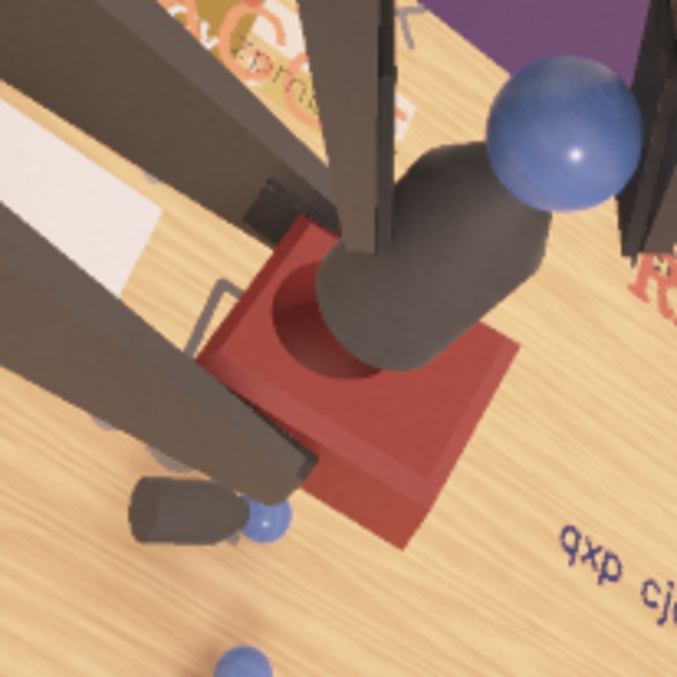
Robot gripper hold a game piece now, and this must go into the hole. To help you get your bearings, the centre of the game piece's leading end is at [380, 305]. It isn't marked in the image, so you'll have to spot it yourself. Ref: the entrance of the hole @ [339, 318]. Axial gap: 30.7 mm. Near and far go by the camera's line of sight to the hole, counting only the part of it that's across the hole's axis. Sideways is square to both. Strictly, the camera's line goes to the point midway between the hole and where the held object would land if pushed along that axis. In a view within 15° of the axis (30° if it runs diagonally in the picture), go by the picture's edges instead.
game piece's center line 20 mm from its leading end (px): [473, 218]
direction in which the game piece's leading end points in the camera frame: [-0.49, 0.52, 0.70]
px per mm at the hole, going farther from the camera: 6.1
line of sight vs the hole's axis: 34°
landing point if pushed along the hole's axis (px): [319, 426]
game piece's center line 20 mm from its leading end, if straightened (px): [429, 206]
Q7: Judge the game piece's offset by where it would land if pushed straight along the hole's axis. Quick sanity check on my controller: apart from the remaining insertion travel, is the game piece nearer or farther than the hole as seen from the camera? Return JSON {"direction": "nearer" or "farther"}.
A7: {"direction": "nearer"}
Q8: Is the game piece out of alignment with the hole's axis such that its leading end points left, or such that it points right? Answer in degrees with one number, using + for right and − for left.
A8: -14
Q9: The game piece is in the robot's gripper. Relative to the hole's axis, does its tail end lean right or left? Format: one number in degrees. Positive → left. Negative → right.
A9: -14
